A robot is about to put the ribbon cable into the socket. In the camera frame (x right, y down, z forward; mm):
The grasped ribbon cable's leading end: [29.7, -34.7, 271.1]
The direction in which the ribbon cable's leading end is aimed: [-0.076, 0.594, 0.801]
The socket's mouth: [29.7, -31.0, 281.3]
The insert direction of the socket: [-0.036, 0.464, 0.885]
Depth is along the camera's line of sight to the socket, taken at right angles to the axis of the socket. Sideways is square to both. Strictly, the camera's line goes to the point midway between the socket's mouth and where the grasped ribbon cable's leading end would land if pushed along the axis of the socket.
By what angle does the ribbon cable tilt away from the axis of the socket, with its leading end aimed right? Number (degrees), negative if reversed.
0

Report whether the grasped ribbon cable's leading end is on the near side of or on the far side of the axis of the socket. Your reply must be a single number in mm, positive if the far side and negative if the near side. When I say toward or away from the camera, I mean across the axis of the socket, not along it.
-1.5

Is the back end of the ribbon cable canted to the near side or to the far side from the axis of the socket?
far side
